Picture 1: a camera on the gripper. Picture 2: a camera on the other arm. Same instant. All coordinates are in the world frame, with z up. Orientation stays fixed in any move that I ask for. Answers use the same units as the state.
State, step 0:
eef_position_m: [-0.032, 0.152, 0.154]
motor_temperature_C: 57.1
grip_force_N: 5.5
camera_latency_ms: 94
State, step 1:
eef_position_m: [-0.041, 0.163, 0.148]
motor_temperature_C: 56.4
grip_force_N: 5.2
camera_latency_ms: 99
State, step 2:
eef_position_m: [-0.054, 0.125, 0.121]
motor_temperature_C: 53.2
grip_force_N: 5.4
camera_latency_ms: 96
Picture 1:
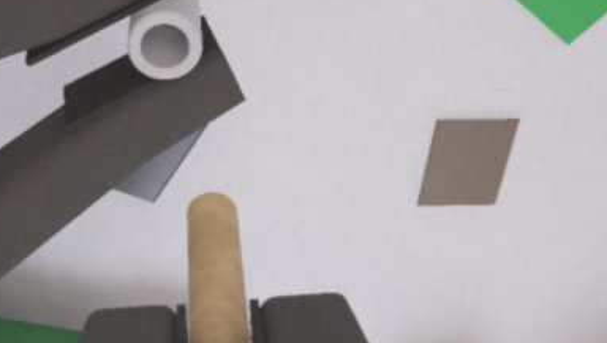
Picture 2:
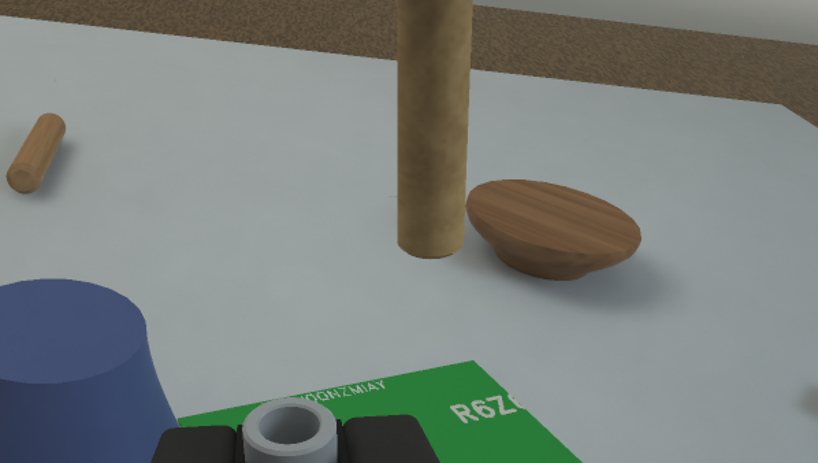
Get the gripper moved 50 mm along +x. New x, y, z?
[-0.004, 0.125, 0.121]

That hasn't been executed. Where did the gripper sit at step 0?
[-0.032, 0.152, 0.154]
